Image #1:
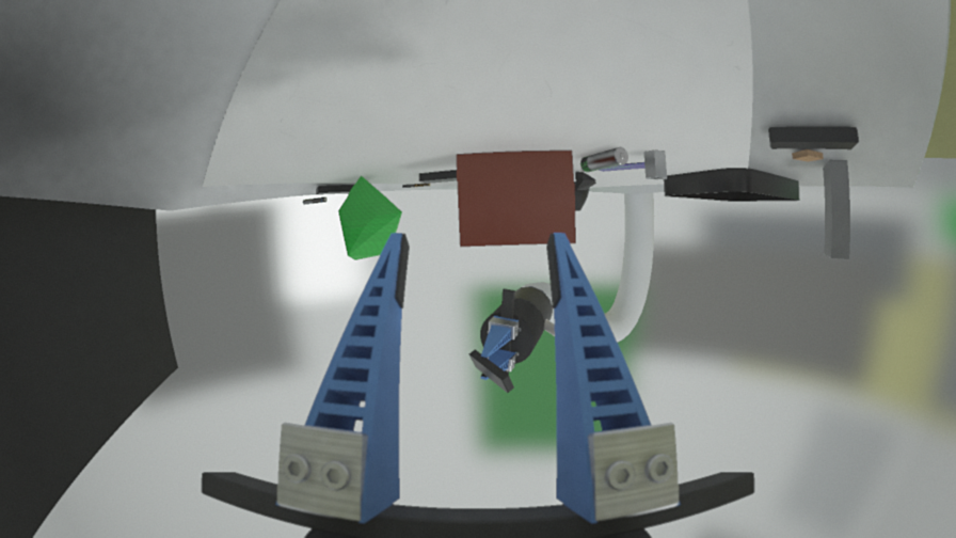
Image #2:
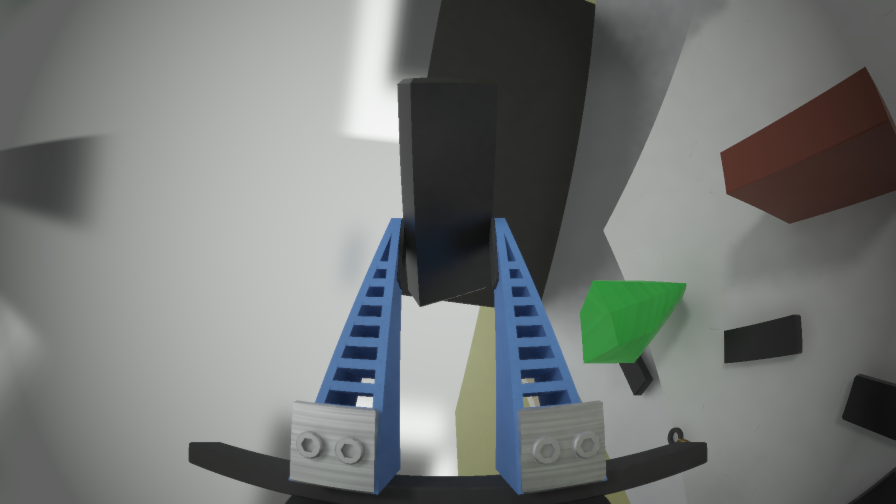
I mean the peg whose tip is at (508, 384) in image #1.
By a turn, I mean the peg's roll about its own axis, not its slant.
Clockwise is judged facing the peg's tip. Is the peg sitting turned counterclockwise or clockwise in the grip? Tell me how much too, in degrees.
Counterclockwise, 26°
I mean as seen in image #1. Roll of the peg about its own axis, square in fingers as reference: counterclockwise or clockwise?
Counterclockwise
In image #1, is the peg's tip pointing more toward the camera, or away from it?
Toward
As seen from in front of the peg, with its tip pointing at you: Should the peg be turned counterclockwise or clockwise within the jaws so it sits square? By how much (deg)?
Clockwise, 26°
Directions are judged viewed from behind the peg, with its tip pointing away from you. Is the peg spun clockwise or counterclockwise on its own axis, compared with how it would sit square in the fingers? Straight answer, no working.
Clockwise
